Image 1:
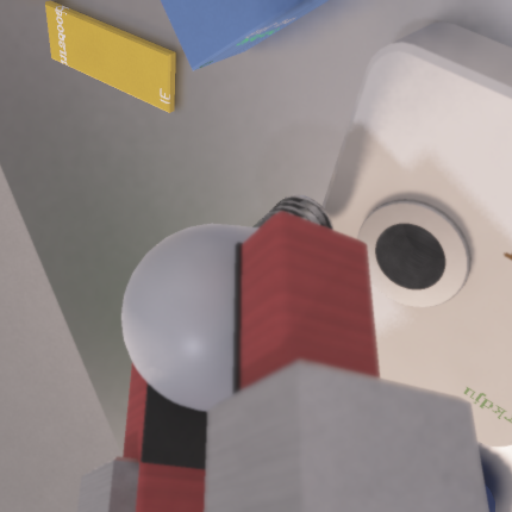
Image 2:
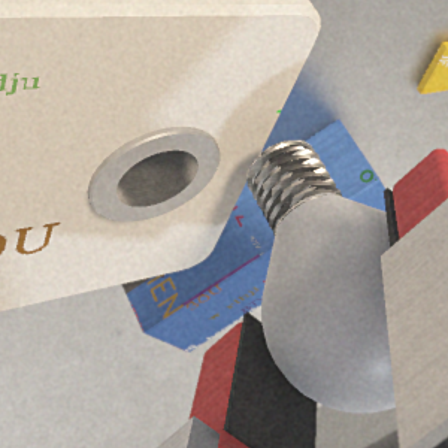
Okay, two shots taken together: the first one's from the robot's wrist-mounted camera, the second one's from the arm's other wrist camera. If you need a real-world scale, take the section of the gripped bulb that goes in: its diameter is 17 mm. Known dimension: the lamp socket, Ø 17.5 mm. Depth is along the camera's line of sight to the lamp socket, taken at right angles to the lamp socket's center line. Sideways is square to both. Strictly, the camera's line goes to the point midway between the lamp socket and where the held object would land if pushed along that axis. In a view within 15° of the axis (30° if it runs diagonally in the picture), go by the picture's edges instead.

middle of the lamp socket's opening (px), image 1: (409, 257)
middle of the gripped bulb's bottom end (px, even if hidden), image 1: (304, 223)
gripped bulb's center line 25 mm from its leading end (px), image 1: (252, 279)
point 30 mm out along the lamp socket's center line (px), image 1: (349, 323)
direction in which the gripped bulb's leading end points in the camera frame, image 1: [0.52, -0.60, 0.61]
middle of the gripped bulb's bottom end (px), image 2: (280, 165)
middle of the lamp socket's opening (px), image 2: (158, 179)
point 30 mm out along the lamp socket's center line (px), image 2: (219, 299)
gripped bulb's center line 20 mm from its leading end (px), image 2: (319, 234)
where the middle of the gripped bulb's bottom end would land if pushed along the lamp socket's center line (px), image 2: (272, 152)
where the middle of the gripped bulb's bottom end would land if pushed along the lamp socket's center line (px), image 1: (312, 217)
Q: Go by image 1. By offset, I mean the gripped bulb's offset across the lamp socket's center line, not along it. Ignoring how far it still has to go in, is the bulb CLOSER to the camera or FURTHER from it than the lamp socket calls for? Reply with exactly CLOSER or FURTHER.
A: FURTHER
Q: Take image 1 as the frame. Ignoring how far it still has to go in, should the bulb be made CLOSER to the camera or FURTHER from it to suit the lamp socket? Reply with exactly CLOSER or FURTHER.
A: CLOSER
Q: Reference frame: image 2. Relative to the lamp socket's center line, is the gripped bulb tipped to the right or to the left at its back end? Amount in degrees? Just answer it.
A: left, 2°
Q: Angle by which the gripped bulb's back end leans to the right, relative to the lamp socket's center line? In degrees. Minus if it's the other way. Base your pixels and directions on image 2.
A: -2
